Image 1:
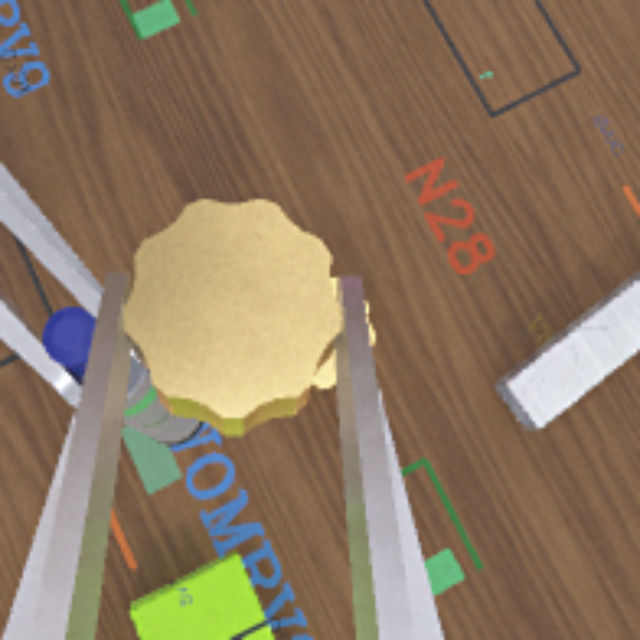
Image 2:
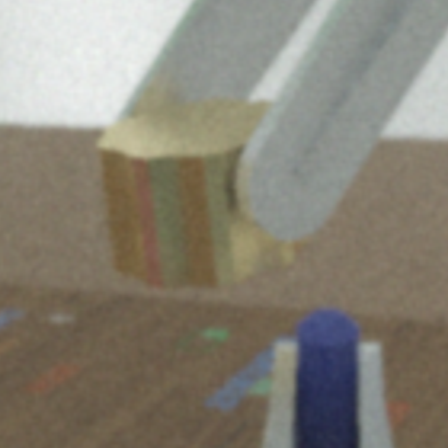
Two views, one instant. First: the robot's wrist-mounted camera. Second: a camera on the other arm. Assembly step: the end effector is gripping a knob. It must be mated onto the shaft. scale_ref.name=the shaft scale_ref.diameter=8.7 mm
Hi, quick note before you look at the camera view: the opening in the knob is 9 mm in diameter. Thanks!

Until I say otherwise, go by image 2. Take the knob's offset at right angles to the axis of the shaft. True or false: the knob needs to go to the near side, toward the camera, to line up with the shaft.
True
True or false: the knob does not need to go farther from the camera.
True
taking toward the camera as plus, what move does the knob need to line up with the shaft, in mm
+19.4 mm
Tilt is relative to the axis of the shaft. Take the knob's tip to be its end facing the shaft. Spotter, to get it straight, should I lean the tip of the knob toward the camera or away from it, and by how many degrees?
Away from the camera, 2.3°
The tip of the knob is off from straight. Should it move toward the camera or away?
away
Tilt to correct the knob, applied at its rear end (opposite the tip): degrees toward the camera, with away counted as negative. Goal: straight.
2.3°
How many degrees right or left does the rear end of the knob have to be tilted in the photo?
4.9° right.
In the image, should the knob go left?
No
